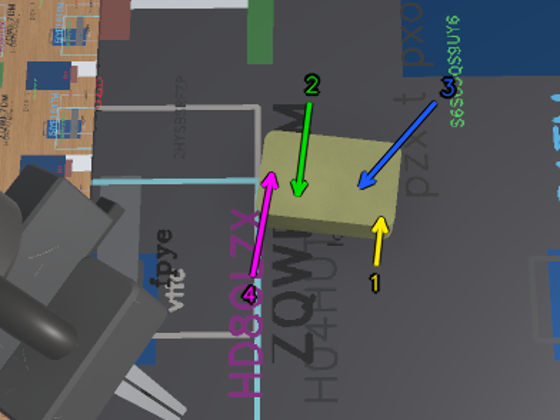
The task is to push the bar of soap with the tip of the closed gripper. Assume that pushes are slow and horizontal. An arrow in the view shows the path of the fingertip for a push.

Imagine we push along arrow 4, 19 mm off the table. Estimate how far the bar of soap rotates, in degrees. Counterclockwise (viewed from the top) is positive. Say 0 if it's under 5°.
-27
